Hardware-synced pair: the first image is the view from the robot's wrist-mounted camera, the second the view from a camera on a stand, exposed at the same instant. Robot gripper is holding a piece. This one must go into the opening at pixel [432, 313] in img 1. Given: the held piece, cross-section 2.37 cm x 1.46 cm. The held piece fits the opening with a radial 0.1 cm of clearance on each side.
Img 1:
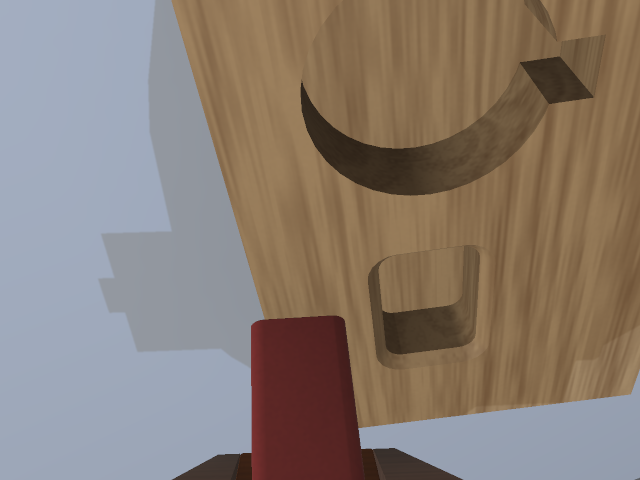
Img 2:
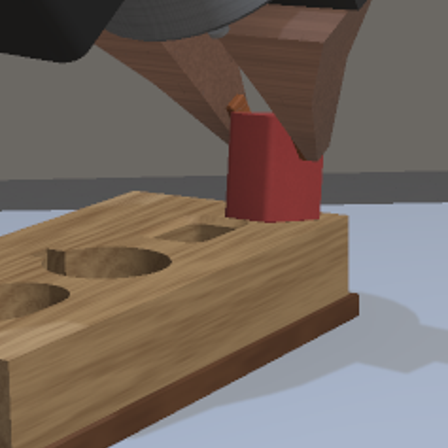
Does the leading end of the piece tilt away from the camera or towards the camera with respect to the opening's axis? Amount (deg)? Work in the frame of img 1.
Towards, 8.4 deg

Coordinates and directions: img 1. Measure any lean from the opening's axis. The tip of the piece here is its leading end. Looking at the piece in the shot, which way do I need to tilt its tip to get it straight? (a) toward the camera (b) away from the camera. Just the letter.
b

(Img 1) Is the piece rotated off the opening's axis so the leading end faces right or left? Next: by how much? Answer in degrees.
Left, 0.1 deg

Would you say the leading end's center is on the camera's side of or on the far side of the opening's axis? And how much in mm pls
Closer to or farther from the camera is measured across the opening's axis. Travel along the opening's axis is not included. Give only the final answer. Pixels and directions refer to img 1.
Far side, 0.1 mm

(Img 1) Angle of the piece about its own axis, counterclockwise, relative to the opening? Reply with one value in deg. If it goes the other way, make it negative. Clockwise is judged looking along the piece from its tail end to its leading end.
-7.7

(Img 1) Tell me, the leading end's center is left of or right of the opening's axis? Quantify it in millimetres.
Left, 23.4 mm

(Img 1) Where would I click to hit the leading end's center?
(299, 356)

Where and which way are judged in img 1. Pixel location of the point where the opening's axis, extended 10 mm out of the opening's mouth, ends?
(444, 360)

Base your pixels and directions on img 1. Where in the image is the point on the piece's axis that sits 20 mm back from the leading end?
(306, 477)

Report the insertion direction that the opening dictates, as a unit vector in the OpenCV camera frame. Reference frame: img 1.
[-0.06, -0.65, 0.75]

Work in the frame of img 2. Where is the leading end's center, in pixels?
(272, 218)

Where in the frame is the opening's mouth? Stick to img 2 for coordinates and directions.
(194, 228)

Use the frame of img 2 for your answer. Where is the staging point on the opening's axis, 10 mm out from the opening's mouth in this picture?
(193, 191)

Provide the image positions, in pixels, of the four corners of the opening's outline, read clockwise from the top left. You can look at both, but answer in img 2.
(141, 234), (192, 215), (245, 222), (196, 241)

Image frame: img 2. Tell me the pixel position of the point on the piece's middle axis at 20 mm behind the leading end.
(276, 141)

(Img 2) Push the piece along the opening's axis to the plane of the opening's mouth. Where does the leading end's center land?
(272, 237)

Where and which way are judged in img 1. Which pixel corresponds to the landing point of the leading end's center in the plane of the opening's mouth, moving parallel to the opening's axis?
(298, 332)

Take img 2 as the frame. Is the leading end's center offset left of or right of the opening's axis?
Right

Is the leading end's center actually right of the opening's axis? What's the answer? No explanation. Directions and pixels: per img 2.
Yes
